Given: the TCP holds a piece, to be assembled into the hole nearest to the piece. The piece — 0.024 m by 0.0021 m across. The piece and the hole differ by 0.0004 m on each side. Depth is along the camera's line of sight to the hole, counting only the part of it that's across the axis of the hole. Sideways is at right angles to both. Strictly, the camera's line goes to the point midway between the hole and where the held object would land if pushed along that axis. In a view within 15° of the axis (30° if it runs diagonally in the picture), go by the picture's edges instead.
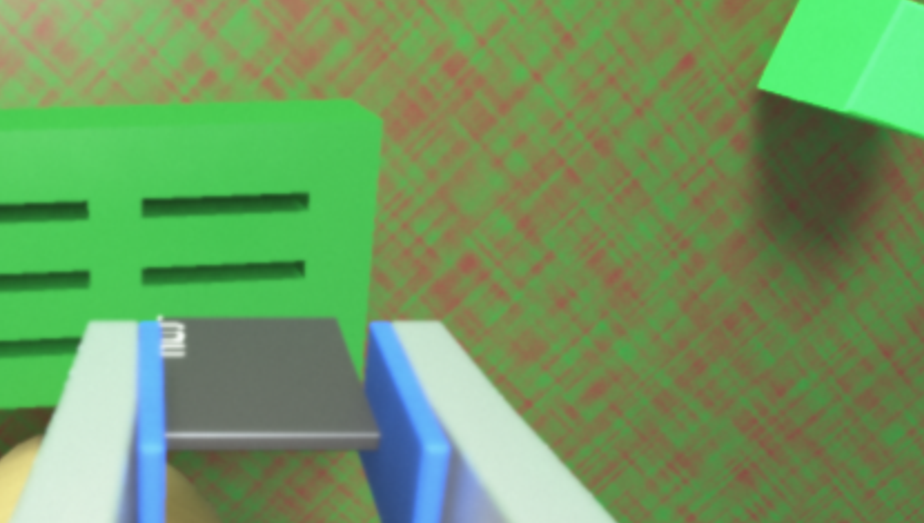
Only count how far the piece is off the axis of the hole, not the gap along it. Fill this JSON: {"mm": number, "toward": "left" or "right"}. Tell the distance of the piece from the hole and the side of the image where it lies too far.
{"mm": 0.7, "toward": "left"}
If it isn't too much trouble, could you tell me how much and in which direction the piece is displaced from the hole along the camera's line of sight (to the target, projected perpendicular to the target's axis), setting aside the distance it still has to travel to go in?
1.0 mm away from the camera
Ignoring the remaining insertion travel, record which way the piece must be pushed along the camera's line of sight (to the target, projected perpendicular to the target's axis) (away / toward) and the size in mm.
Toward, 1.0 mm
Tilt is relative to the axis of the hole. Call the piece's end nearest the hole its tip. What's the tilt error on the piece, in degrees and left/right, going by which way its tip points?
8° right
